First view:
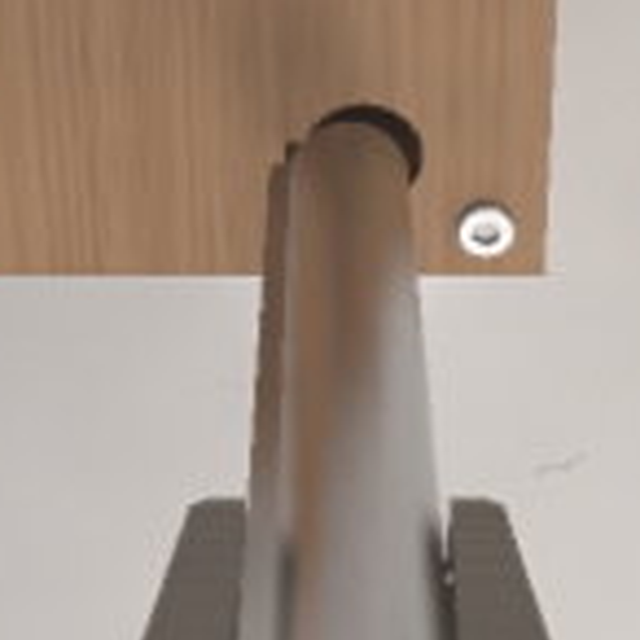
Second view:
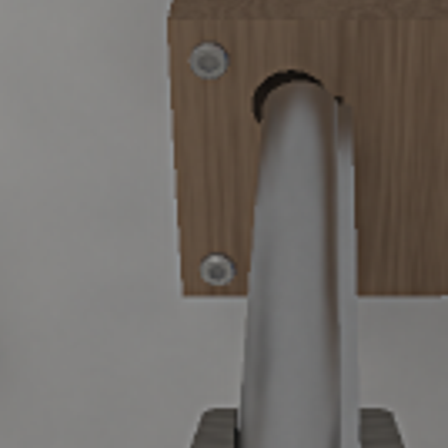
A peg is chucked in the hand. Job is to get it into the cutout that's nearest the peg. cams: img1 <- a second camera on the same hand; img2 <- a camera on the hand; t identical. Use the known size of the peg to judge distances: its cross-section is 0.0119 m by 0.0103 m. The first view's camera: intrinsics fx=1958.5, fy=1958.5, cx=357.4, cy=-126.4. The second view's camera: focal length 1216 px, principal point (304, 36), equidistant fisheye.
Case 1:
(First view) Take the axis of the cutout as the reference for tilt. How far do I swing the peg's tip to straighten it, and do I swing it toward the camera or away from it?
8°, toward the camera
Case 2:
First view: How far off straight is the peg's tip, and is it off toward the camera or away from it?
8°, away from the camera
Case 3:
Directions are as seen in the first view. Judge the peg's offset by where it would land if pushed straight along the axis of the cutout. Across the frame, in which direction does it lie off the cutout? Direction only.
left
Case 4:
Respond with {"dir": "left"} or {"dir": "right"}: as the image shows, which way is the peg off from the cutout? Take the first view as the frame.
{"dir": "left"}
